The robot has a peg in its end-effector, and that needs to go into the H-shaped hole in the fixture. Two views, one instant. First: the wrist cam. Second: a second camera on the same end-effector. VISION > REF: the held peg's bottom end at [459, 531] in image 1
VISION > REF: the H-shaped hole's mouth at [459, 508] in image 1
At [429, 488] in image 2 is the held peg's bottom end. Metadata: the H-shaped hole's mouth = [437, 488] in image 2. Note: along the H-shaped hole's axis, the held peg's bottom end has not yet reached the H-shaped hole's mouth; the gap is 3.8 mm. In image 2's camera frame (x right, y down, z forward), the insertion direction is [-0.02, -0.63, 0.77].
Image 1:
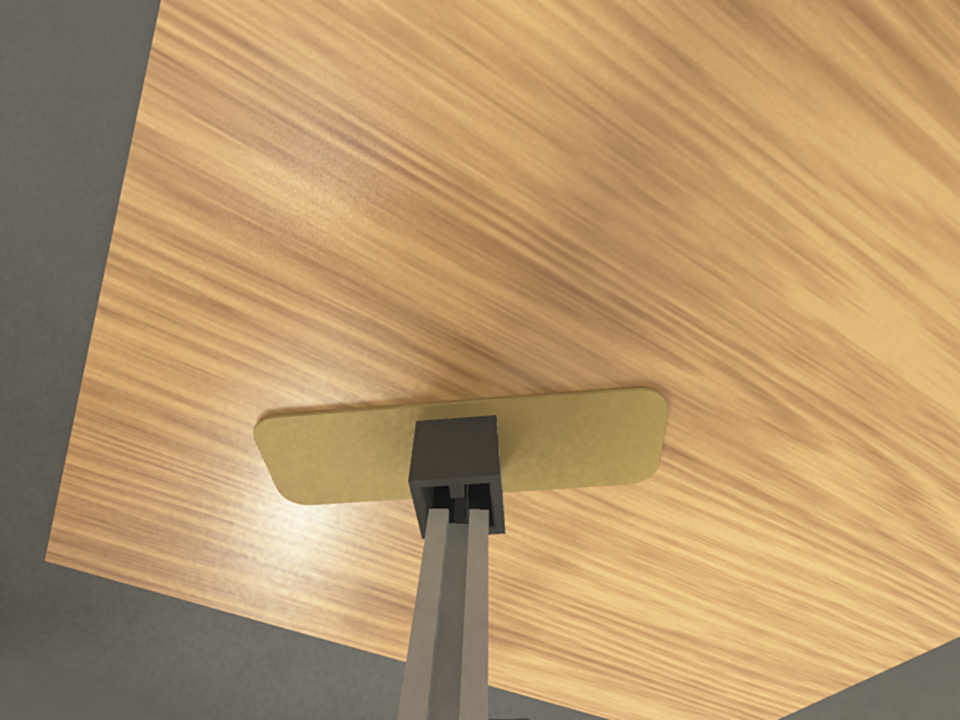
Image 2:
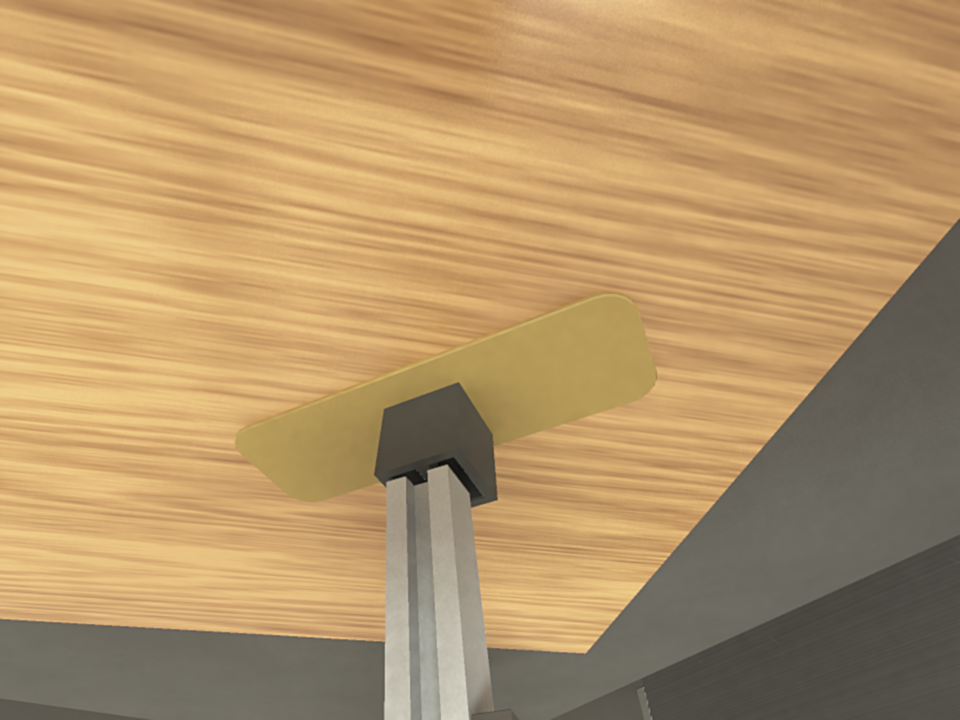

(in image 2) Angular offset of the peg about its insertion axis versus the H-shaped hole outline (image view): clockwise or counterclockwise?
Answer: clockwise
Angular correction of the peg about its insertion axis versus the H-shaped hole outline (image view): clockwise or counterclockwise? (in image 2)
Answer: counterclockwise
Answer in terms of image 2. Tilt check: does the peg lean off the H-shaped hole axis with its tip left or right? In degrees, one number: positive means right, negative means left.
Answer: -5
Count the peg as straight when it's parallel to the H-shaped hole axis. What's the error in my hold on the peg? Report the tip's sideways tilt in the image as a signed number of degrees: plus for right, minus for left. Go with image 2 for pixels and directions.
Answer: -5°
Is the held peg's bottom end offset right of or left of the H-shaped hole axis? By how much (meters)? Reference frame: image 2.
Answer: Left, 0.0023 m
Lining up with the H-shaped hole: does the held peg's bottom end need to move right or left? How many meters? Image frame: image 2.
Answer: Right, 0.0023 m
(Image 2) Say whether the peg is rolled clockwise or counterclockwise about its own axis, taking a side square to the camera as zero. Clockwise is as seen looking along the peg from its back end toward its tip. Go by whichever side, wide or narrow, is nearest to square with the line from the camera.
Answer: Counterclockwise
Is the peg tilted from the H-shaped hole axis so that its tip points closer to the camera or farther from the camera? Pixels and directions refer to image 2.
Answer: Closer
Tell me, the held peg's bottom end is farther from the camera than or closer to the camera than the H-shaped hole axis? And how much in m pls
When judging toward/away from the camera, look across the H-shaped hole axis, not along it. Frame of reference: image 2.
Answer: Closer, 0.0051 m
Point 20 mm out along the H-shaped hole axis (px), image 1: [457, 571]
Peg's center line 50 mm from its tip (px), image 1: [446, 715]
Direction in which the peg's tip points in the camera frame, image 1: [0.04, -0.43, 0.90]
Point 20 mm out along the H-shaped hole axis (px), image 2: [435, 554]
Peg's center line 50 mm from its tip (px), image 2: [441, 712]
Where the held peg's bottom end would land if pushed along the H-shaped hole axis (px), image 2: [429, 476]
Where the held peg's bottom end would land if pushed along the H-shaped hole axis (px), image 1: [459, 521]
